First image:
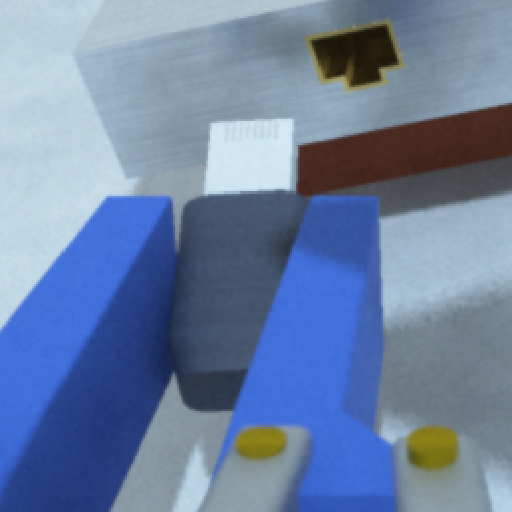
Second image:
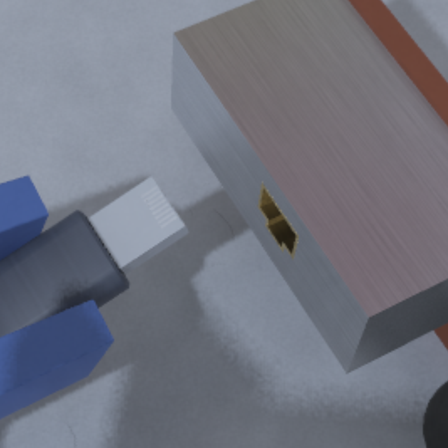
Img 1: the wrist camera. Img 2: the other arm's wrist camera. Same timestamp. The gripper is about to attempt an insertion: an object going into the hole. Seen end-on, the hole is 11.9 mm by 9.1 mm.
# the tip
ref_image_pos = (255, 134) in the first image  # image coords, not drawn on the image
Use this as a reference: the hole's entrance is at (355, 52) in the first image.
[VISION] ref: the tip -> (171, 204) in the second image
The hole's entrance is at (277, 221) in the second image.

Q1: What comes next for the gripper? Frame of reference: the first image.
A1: Swing the object's tail end 10° to the left and 14° toward the viewer, pivoting on its tip. Turn it 13° anticlockwise, as seen from its tail end. Shift the object 10.7 mm to the right and 9.0 mm toward the viewer. Then push it straight in.

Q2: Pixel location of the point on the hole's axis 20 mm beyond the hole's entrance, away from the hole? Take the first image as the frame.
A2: (338, 120)

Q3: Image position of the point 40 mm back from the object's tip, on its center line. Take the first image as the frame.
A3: (238, 374)

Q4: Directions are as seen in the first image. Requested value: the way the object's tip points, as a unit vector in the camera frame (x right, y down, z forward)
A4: [-0.08, -0.70, 0.71]

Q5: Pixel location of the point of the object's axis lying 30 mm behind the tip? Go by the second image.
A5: (40, 290)

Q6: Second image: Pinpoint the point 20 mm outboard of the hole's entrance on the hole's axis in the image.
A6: (184, 263)

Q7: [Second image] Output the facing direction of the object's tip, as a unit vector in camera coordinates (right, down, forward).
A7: [0.84, -0.55, -0.04]

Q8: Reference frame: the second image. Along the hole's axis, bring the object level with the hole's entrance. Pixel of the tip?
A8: (240, 173)

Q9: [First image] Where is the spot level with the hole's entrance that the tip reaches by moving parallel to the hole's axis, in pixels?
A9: (272, 82)

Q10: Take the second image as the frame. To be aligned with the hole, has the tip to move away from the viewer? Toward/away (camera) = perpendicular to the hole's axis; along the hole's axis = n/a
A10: no

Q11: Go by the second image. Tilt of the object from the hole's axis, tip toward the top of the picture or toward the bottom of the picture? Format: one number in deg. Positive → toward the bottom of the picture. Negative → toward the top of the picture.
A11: -9

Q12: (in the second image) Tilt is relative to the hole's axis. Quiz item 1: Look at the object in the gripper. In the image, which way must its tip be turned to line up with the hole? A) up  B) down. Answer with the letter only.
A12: B
